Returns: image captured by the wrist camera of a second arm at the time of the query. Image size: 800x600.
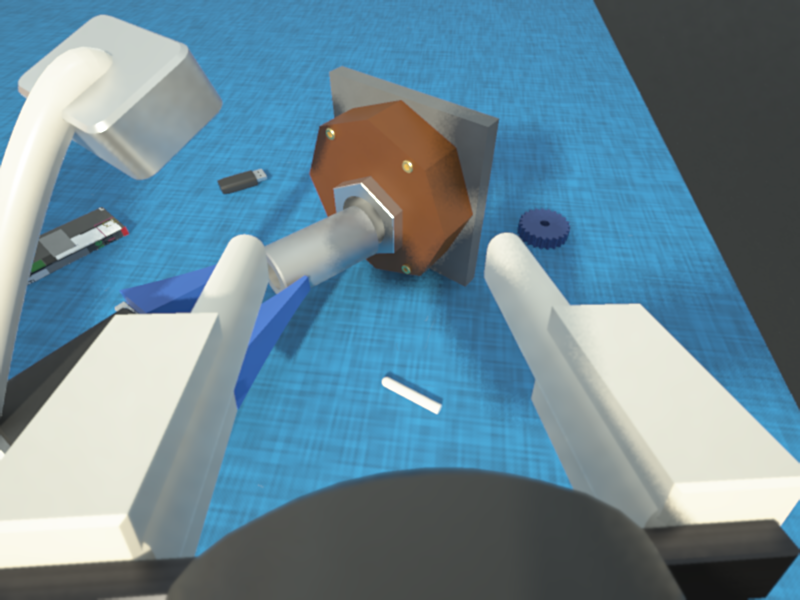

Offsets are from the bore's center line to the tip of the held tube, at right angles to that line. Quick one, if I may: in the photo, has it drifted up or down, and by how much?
Down, 4.4 mm

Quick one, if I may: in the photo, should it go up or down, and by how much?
Up, 4.4 mm

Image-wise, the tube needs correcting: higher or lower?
Higher

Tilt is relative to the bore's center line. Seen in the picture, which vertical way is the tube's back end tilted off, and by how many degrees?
Up, 10°

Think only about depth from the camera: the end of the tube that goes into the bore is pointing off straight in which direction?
Toward the camera
